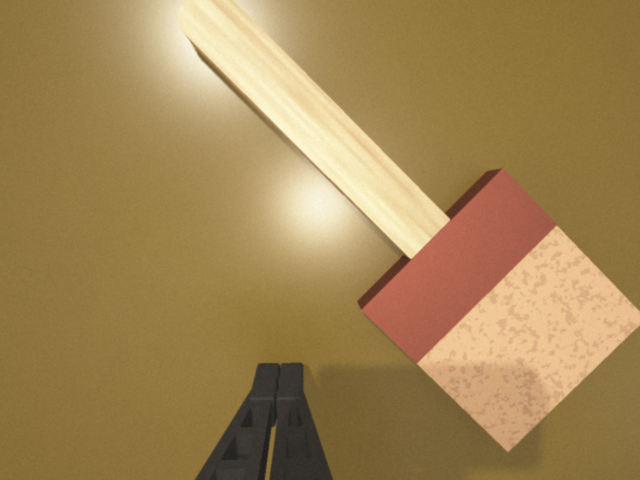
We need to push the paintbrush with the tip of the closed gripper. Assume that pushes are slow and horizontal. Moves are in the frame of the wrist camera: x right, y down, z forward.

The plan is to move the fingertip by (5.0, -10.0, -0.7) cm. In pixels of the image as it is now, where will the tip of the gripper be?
(430, 76)

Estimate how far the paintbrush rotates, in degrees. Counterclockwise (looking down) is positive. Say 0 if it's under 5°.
-34
